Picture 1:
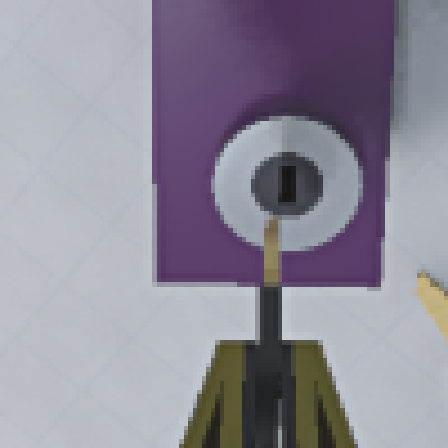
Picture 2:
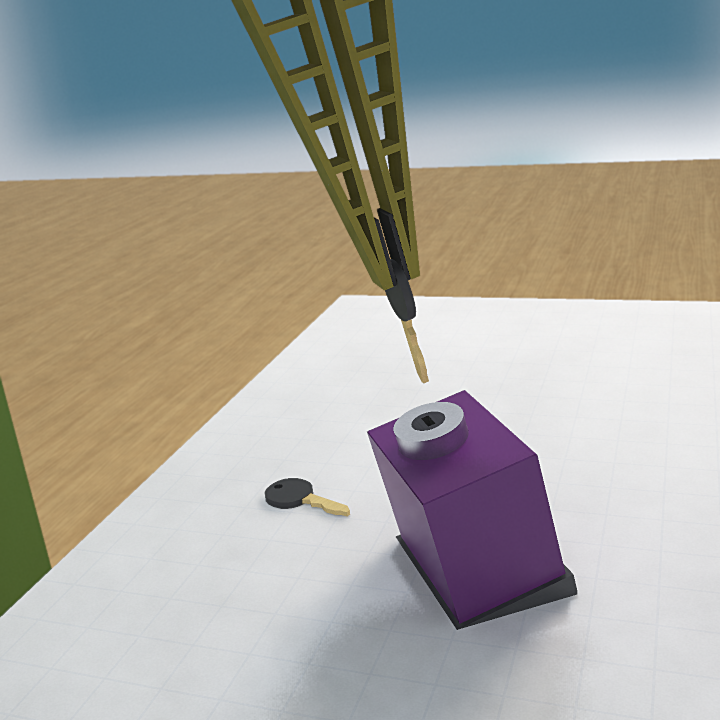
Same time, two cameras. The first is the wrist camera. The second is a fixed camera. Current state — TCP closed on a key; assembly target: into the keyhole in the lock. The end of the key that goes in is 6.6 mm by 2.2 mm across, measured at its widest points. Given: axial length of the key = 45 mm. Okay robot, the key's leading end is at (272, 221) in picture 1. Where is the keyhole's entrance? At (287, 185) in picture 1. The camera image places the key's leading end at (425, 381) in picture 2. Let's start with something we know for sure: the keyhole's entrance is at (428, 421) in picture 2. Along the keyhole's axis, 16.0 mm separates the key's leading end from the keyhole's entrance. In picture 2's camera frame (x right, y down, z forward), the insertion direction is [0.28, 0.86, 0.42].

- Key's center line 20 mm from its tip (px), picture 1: (271, 299)
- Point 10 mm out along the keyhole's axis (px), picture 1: (288, 213)
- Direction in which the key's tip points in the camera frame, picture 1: [0.02, -0.41, 0.91]
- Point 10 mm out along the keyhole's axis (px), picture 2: (421, 397)
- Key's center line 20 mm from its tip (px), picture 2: (409, 329)
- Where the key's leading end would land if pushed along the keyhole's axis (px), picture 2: (436, 419)
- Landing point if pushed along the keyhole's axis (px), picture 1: (272, 177)

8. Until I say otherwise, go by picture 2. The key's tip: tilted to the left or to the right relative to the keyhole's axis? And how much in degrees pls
Right, 1 degree

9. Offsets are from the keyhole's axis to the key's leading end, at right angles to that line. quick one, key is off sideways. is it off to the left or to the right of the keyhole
to the right

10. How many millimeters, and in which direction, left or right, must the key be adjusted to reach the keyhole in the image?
2.9 mm, left

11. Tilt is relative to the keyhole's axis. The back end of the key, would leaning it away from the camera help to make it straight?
No
